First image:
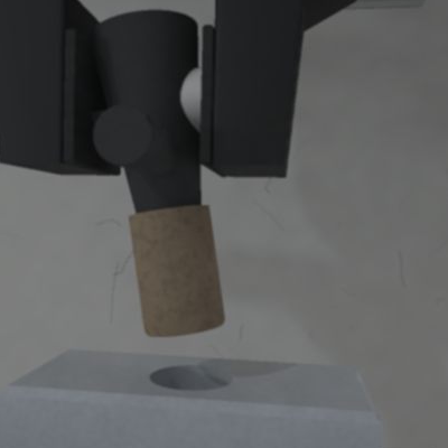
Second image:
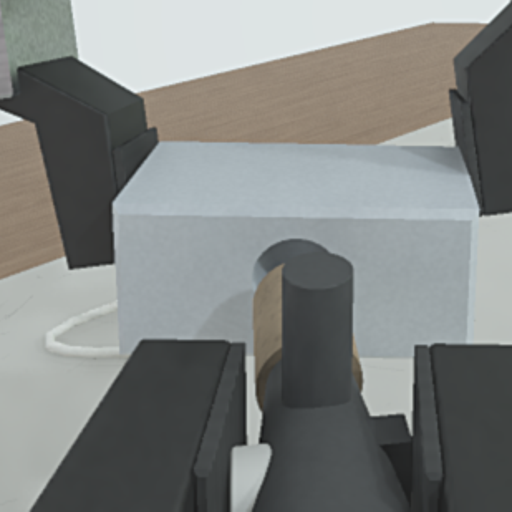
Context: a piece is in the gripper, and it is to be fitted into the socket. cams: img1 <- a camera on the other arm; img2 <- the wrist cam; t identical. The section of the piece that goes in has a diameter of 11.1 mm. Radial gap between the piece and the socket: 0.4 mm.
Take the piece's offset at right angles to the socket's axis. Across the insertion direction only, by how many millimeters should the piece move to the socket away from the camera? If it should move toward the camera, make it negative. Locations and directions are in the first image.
+1 mm

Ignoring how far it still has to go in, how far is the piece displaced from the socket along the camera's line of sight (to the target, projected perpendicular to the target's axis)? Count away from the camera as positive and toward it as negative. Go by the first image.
-1 mm

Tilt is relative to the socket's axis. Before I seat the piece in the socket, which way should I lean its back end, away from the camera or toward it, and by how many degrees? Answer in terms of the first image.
Toward the camera, by 3 degrees.

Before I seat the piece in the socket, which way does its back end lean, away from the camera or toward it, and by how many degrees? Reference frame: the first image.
Away from the camera, by 3 degrees.

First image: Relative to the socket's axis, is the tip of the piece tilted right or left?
Right

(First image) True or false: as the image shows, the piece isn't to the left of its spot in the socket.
False

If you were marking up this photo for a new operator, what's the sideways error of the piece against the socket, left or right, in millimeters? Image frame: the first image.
Left, 1 mm
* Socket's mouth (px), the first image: (192, 376)
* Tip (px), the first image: (185, 328)
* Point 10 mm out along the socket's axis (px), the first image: (193, 305)
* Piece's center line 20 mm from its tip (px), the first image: (165, 182)
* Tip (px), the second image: (298, 300)
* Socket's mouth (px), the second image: (297, 280)
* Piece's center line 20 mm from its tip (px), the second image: (313, 412)
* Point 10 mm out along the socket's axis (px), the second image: (288, 324)
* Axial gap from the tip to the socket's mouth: 7 mm
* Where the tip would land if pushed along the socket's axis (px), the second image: (303, 271)
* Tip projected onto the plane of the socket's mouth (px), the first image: (184, 379)
